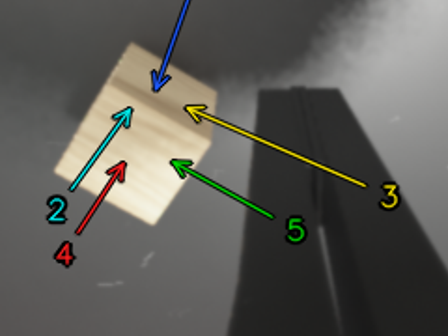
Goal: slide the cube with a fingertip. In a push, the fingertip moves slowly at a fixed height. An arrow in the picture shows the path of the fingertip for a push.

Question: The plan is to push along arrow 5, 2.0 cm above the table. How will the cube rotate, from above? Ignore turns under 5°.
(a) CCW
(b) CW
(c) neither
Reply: c
